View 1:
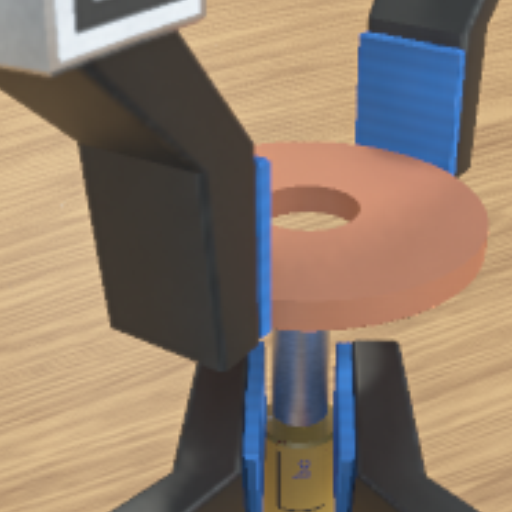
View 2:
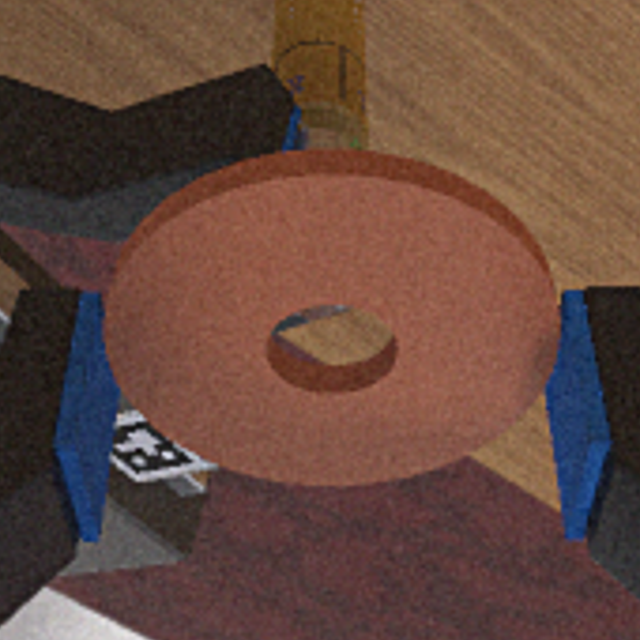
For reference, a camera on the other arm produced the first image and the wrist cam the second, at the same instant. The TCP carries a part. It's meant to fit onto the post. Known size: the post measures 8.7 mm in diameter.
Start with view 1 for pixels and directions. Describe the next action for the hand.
It's lined up and straight, so slide it straight on.
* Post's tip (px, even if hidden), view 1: (301, 258)
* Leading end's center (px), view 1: (308, 234)
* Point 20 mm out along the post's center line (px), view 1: (303, 121)
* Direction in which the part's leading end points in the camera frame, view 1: [-0.01, 0.83, 0.56]
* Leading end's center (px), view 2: (331, 322)
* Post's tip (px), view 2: (315, 304)
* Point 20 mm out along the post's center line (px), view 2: (314, 448)
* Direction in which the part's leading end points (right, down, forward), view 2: [-0.01, -0.69, 0.72]
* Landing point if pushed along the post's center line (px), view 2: (331, 303)
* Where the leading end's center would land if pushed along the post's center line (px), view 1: (307, 252)
